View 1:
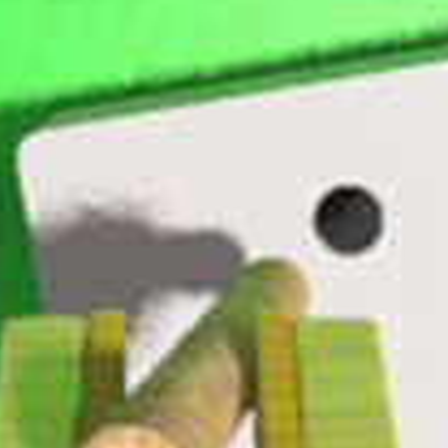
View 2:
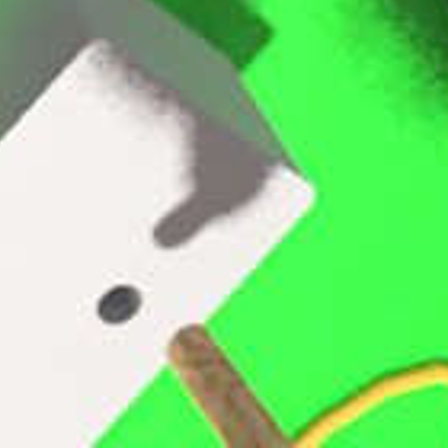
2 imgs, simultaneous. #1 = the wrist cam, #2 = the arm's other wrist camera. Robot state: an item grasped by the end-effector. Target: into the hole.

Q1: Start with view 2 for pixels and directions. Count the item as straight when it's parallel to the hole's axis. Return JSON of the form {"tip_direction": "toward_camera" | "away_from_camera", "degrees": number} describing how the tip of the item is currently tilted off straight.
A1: {"tip_direction": "away_from_camera", "degrees": 3}
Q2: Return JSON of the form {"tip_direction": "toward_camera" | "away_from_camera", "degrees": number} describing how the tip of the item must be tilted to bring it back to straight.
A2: {"tip_direction": "toward_camera", "degrees": 3}
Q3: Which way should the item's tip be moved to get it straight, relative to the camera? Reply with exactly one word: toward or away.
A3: toward
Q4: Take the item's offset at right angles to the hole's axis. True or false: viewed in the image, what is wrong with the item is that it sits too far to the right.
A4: True
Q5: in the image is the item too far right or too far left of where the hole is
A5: too far right
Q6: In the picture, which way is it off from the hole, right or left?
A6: right
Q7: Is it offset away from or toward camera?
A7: Toward
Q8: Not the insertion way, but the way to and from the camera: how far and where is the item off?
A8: 6.6 mm too close to the camera
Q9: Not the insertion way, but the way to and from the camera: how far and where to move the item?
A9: 6.6 mm farther from the camera
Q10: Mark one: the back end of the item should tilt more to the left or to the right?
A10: left
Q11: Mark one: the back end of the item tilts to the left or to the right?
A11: right
